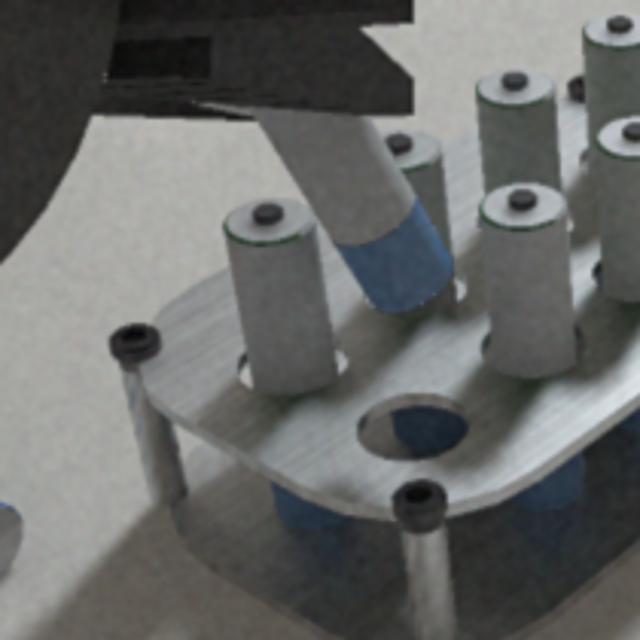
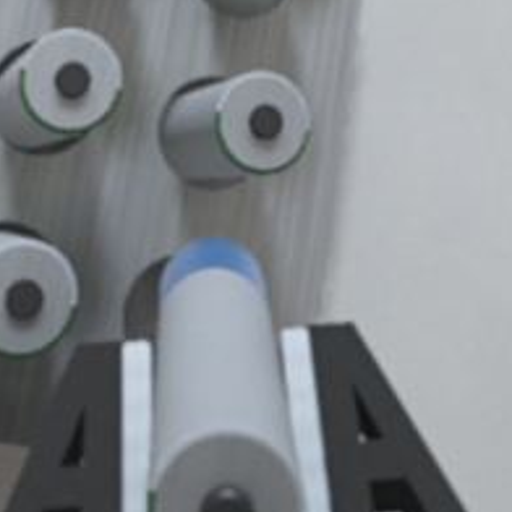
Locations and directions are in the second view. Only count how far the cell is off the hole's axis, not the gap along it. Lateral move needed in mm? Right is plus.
1.0 mm
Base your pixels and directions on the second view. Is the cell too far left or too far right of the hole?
left
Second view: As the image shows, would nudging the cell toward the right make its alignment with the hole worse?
No
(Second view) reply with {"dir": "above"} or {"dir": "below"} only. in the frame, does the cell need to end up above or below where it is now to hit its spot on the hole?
{"dir": "below"}
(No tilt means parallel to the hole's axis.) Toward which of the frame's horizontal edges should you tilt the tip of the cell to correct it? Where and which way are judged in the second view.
Toward the bottom edge
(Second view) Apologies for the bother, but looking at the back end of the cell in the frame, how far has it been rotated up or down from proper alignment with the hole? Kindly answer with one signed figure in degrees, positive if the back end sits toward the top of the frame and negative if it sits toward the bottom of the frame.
-14°
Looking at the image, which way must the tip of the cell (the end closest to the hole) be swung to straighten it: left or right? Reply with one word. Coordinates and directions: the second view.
left
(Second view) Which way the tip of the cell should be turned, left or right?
It should be turned to the left.
